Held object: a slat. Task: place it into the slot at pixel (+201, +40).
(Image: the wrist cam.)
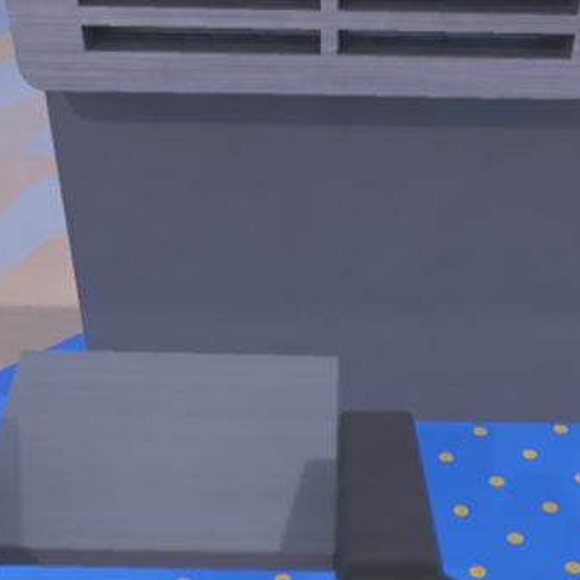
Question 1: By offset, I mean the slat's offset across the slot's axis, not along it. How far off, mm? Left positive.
-10.2 mm

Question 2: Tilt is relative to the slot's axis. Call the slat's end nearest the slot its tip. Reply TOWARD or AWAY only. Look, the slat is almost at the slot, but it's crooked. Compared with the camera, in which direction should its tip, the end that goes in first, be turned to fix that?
AWAY

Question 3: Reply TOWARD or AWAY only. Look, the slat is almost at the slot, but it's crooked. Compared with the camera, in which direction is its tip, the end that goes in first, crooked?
TOWARD

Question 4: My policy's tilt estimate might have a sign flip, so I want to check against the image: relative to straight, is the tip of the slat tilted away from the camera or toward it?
The tip is tilted toward the camera.

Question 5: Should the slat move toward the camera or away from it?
toward

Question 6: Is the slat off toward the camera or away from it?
away
